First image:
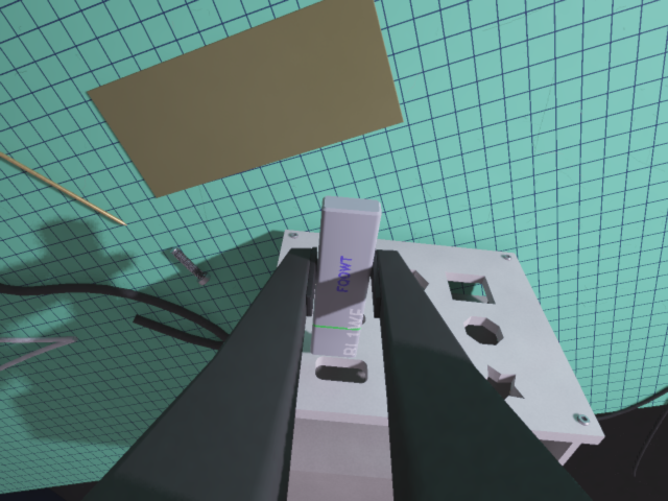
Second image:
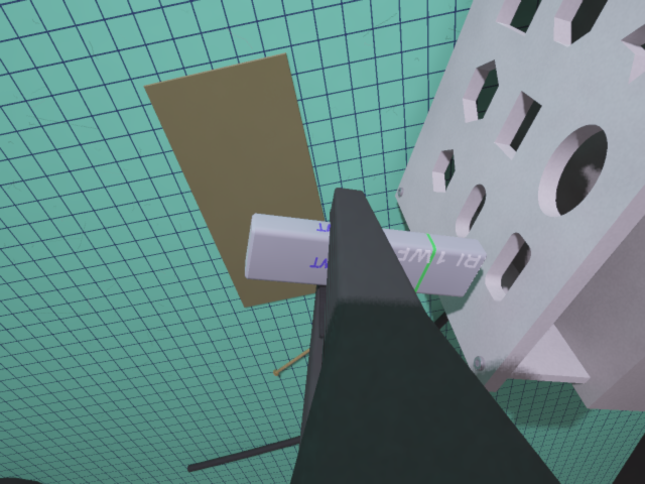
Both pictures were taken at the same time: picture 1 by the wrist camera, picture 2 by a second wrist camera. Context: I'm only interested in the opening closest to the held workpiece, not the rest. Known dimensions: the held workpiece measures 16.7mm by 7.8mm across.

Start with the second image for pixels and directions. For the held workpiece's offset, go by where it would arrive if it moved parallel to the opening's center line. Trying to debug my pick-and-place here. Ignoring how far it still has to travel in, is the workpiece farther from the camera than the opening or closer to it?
Farther
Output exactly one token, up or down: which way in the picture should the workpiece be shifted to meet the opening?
up
